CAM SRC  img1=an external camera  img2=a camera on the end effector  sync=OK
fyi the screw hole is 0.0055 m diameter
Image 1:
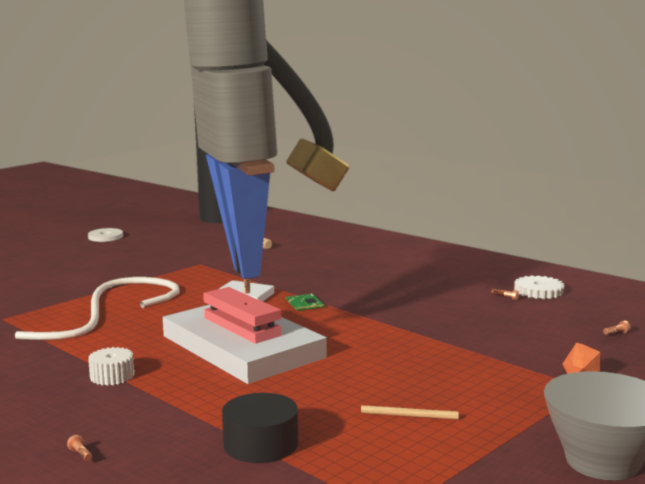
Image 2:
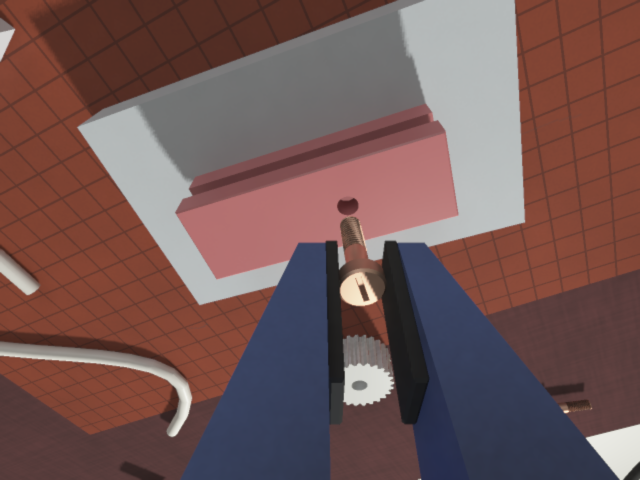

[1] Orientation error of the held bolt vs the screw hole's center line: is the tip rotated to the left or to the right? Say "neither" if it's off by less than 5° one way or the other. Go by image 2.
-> neither
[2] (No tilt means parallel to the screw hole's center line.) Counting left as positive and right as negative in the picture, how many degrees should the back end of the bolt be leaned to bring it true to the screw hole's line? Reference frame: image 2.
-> 2°
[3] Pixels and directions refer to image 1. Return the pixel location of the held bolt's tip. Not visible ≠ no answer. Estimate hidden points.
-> [247, 292]
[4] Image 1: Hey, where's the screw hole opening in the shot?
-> [247, 303]
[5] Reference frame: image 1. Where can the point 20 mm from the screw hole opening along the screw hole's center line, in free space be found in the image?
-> [246, 278]
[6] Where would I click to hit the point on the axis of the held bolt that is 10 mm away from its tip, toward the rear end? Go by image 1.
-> [247, 280]
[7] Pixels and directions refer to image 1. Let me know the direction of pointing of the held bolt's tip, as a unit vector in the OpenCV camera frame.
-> [-0.01, 0.95, 0.31]
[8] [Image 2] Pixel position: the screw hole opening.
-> [347, 206]
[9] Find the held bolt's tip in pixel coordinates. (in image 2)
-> [350, 224]
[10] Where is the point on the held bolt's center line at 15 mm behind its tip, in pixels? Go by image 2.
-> [357, 263]
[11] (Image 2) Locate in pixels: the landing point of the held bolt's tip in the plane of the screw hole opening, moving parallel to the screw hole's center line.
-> [347, 205]
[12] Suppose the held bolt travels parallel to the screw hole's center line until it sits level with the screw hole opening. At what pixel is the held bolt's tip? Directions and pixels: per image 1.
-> [247, 303]
